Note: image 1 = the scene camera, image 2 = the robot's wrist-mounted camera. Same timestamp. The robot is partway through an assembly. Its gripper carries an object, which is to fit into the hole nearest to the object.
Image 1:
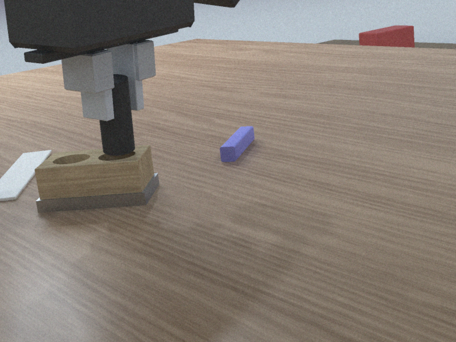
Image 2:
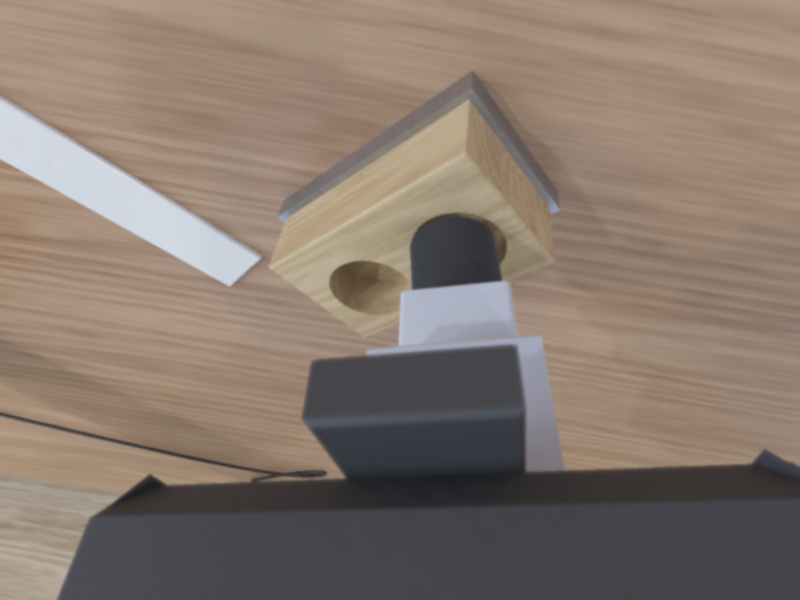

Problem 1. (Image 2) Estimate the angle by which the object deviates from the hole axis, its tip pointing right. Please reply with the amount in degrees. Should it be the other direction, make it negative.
-8

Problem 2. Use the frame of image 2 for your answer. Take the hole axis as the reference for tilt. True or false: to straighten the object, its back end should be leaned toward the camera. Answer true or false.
true

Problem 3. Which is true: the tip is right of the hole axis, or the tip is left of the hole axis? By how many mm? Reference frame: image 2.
left, 1.7 mm

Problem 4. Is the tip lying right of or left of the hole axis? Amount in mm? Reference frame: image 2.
left, 1.7 mm

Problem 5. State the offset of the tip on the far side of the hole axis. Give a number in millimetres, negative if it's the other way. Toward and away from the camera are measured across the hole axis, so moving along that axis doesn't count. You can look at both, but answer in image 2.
-3.9
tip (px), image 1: [119, 149]
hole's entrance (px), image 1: [116, 155]
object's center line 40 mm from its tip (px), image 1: [113, 95]
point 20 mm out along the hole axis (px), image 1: [112, 127]
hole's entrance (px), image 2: [458, 248]
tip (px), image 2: [452, 246]
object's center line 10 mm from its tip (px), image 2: [455, 276]
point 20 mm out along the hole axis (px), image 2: [454, 306]
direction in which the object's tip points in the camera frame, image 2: [-0.03, -0.82, 0.58]
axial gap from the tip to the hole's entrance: 3.2 mm
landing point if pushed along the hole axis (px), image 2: [452, 238]
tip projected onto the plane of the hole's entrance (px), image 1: [119, 153]
